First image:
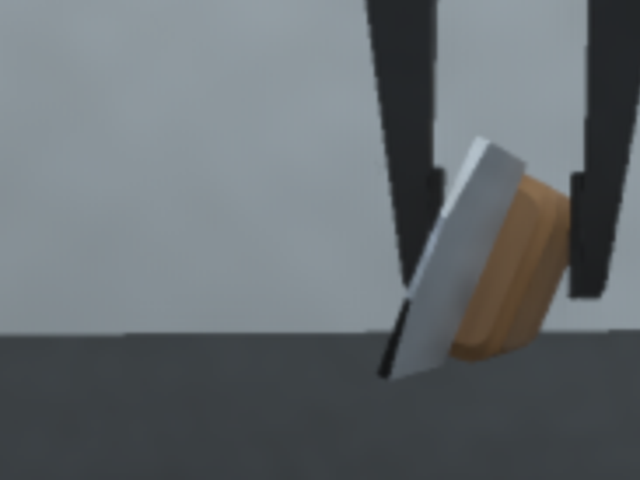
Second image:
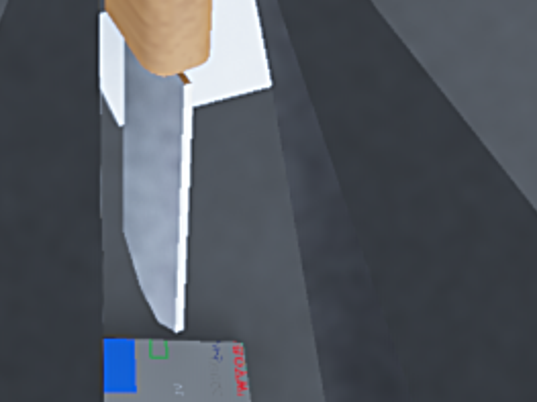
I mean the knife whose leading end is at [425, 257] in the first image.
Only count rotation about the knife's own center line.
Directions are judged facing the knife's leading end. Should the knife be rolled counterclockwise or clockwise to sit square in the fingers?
Counterclockwise
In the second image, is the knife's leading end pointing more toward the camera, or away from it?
Away
